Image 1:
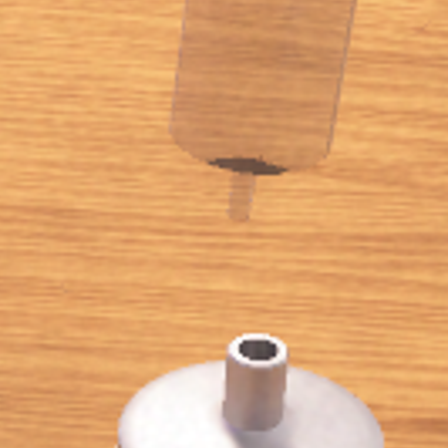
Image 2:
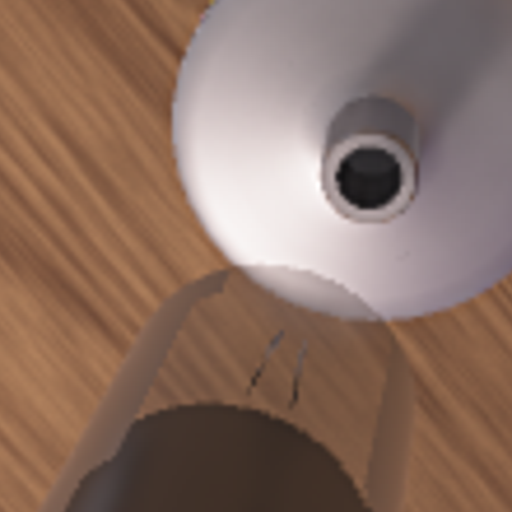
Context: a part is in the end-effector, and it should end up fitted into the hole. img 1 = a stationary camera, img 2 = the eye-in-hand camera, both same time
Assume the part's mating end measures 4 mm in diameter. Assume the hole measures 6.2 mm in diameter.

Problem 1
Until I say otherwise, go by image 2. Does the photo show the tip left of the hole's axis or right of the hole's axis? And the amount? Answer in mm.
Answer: left, 4.9 mm
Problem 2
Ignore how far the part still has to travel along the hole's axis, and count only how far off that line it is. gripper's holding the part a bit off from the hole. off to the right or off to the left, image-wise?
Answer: to the left
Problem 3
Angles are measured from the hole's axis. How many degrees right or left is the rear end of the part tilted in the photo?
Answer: 3° left.
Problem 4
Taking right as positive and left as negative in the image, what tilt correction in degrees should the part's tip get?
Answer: -3°
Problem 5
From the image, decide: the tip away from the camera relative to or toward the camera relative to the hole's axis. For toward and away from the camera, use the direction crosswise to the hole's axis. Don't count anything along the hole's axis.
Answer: away
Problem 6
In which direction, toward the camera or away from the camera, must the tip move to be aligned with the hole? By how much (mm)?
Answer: toward, 11.4 mm
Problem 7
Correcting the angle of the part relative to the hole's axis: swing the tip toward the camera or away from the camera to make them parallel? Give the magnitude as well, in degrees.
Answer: toward, 2°
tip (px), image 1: x=238, y=215
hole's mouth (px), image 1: x=258, y=349
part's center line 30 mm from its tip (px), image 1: x=265, y=32
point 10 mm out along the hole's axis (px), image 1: x=263, y=292
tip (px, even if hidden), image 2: x=288, y=348
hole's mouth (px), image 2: x=369, y=177
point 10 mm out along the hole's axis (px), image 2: x=365, y=211
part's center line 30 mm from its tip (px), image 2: x=240, y=486
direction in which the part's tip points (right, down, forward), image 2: [0.14, -0.30, 0.94]
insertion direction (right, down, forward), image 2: [0.09, -0.35, 0.93]
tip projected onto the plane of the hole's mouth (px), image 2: x=299, y=284
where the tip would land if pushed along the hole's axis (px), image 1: x=231, y=305
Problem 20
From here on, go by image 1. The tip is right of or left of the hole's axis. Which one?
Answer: left
